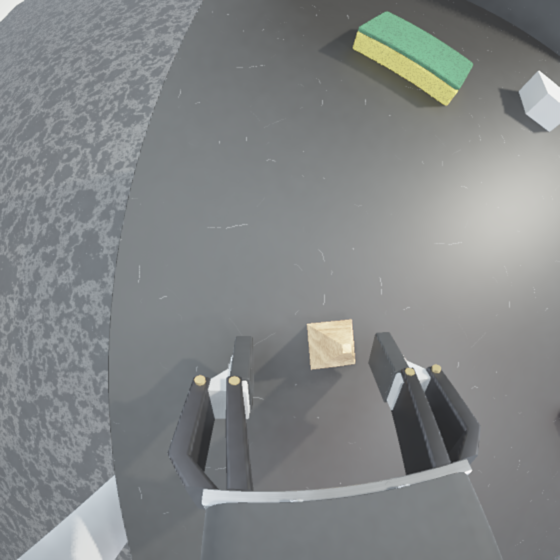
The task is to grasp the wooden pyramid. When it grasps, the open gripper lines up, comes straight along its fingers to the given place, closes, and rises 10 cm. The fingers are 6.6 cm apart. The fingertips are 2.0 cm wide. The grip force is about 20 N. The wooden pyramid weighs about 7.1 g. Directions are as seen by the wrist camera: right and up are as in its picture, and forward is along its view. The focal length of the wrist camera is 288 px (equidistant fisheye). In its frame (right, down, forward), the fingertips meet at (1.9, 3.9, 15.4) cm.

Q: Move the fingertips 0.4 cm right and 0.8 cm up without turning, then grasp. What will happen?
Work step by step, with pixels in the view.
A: Open fingertips: (260, 338) and (378, 334)
Their height above the table: 2.4 cm
Way in: clear.
The fingers overlap it by 1.5 cm from their tips.
Width at the pads: 1.5 cm
Once gripped, the pads press on it about 20° from head-on.
Weight: about 7.1 g
Center of mass: (335, 345)
The pads can hold that.
Answer: It's held firmly, and lifts cleanly.
